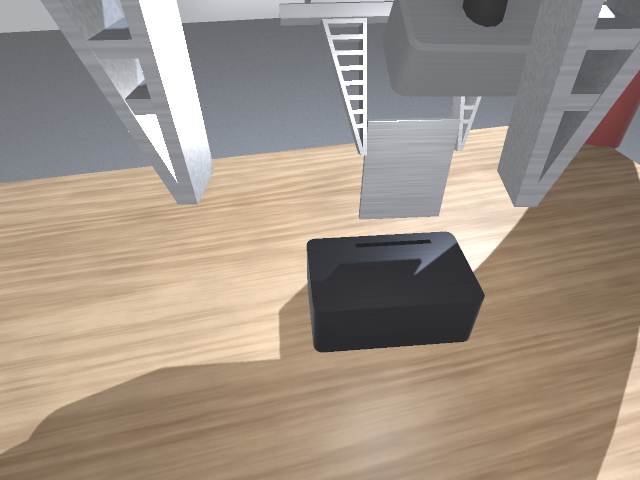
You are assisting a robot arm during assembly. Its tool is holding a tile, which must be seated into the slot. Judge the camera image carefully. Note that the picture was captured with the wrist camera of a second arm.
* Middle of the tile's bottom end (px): (398, 216)
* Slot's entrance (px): (393, 243)
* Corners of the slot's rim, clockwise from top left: (355, 243), (430, 239), (431, 243), (356, 247)
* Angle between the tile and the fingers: 20 degrees
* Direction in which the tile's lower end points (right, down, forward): [-0.02, 0.79, 0.62]
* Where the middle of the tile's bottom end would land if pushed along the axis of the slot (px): (394, 245)
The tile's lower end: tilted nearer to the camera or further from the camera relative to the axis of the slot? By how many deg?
Nearer, 2 degrees
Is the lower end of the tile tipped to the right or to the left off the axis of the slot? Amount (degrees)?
0 degrees
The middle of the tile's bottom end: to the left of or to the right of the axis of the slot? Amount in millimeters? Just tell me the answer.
Right, 0.6 mm
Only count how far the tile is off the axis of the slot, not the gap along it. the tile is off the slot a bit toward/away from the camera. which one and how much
toward, 2.0 mm
